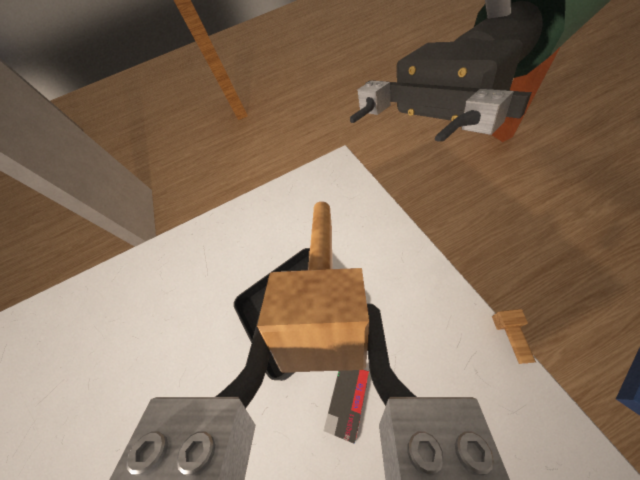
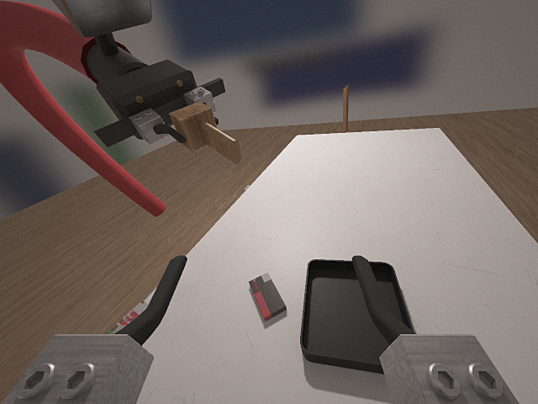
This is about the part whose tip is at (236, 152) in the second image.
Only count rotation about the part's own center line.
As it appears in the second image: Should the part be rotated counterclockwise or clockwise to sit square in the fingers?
counterclockwise

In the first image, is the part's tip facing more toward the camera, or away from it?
away
